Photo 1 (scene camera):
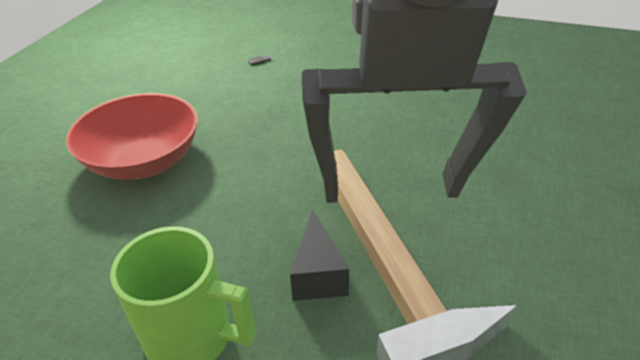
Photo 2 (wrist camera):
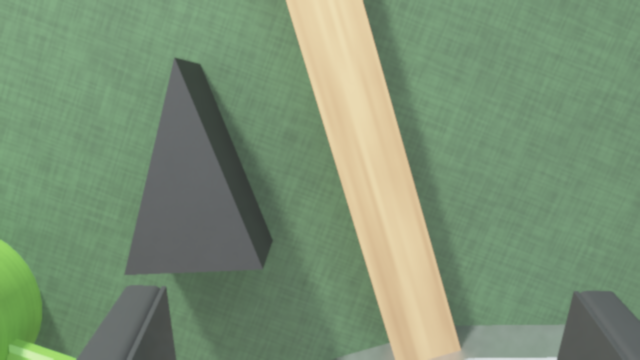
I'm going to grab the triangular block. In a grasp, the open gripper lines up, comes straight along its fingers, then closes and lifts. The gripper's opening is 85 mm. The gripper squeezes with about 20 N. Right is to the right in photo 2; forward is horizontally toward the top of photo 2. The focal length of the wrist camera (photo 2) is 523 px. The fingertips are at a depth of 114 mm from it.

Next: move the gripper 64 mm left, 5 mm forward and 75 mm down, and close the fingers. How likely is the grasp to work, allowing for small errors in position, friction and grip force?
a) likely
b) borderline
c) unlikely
c

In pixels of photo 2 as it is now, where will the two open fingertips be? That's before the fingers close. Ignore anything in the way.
[54, 222] and [291, 225]

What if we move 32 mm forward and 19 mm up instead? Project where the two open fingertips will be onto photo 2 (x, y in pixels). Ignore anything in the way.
[134, 201] and [627, 207]

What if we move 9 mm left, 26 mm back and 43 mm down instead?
[188, 345] and [464, 349]
